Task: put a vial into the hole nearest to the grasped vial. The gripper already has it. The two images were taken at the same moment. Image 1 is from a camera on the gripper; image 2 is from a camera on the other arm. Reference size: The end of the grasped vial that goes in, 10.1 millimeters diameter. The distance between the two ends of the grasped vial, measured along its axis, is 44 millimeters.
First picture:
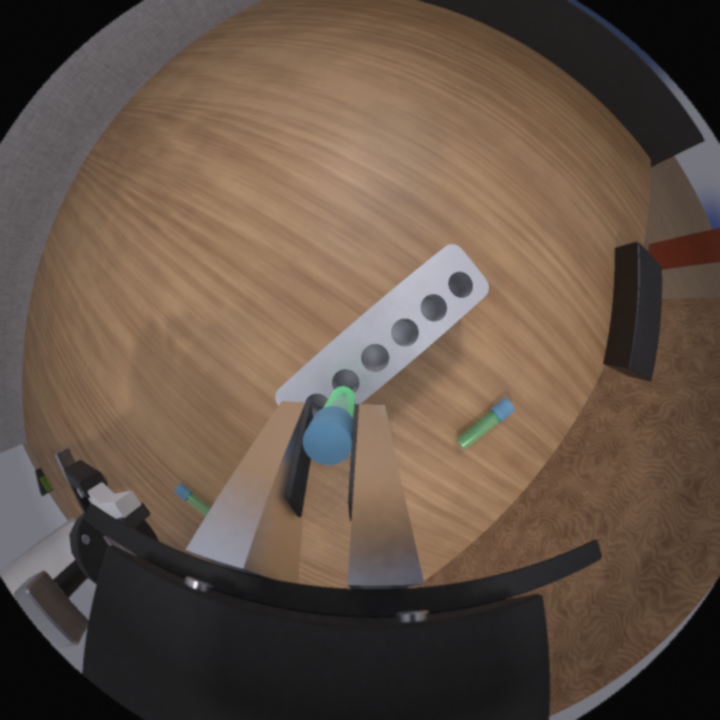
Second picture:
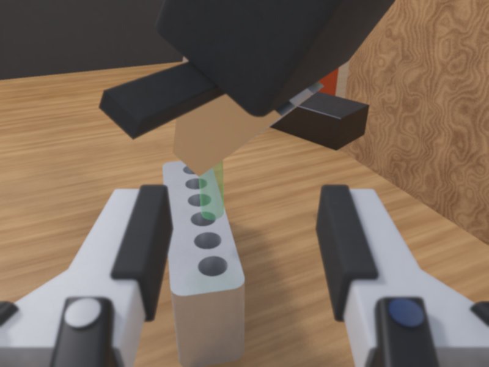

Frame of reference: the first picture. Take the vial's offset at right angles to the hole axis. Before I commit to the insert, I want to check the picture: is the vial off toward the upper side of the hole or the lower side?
It's off toward the lower side in the picture.

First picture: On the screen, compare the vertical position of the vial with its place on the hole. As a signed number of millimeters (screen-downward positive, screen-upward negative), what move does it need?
-3.1 mm

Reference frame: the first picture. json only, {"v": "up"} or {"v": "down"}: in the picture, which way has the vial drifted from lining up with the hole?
{"v": "down"}
